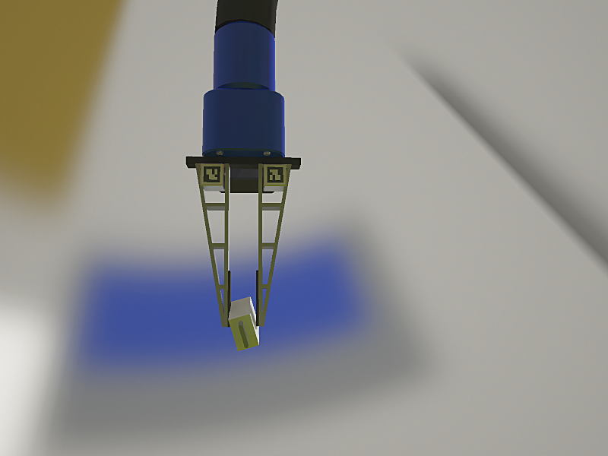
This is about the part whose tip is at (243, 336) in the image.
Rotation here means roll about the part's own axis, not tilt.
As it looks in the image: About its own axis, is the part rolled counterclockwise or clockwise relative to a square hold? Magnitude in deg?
counterclockwise, 15.4°

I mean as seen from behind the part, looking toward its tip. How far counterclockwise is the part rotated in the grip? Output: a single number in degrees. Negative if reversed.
-15.4

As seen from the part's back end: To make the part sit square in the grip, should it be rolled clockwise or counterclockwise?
counterclockwise

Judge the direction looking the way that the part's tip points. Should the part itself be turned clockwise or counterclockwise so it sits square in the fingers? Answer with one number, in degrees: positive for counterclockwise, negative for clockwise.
+15.4
